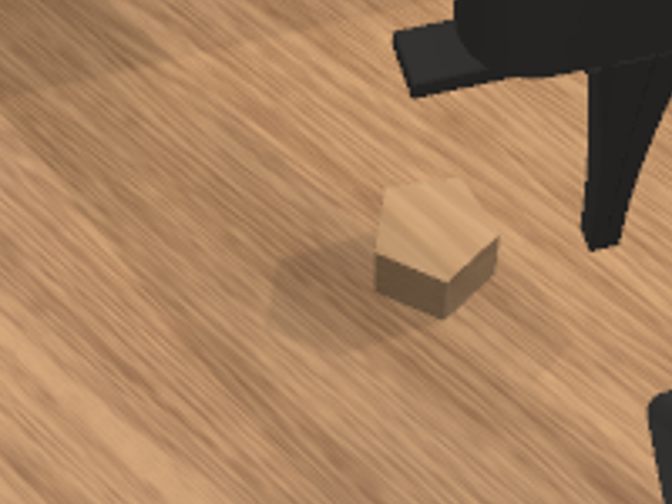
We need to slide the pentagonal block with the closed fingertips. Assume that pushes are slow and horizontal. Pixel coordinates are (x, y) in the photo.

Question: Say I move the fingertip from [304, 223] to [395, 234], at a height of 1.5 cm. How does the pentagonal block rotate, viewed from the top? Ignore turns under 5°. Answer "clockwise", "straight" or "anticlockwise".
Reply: straight
